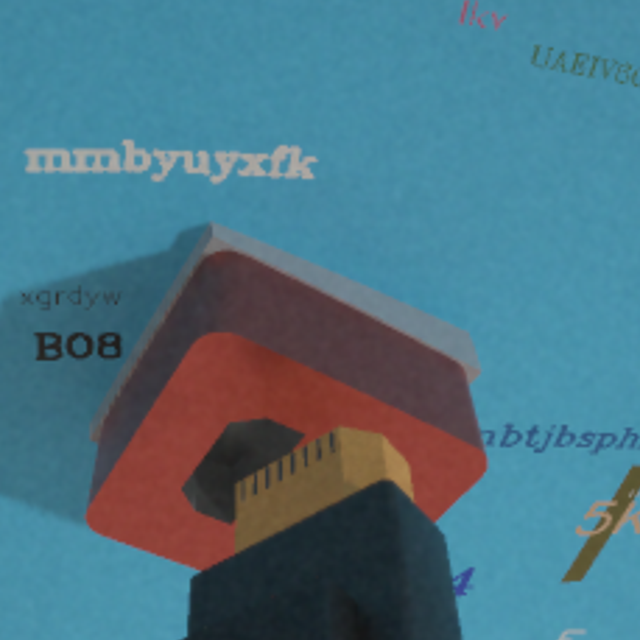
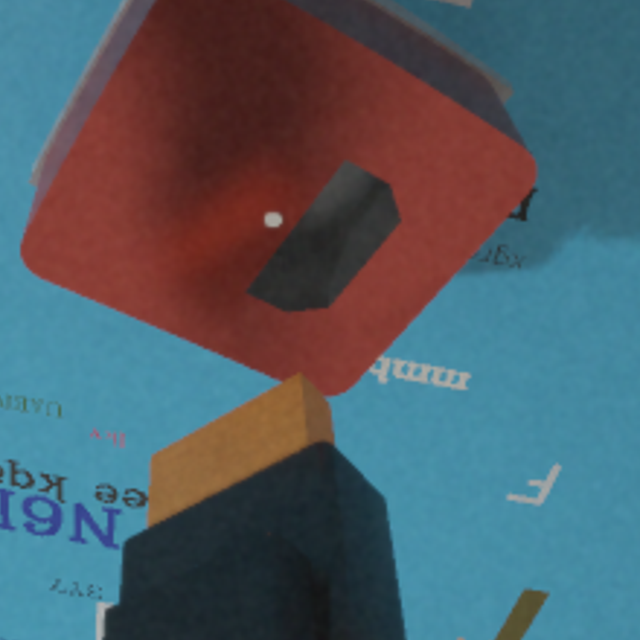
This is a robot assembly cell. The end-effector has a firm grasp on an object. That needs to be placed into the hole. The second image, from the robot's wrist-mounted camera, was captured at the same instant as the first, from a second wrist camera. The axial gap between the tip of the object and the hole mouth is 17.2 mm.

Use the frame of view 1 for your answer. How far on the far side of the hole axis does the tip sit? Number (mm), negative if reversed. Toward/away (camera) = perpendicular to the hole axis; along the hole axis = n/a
-15.6

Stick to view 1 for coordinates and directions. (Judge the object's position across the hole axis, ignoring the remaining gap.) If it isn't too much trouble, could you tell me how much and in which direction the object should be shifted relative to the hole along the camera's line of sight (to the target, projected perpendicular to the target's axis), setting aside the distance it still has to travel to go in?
15.6 mm away from the camera

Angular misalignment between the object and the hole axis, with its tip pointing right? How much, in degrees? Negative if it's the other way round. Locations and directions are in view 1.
0

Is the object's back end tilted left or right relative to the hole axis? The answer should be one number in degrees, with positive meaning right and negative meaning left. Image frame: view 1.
0

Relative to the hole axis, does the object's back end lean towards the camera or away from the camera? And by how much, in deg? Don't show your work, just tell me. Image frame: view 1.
0 degrees

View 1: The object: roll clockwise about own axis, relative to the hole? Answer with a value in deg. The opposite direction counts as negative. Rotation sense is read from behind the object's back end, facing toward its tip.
+22
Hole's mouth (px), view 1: (235, 469)
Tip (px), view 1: (311, 477)
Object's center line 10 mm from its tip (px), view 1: (314, 539)
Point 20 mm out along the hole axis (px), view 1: (232, 574)
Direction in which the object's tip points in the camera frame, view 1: [0.00, -0.74, 0.68]
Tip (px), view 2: (248, 437)
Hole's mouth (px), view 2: (329, 247)
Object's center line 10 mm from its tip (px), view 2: (250, 501)
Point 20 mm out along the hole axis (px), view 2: (346, 353)
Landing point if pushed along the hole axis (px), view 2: (244, 344)
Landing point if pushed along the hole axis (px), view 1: (306, 388)

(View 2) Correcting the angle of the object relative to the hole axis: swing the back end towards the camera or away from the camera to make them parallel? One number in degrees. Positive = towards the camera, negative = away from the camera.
0
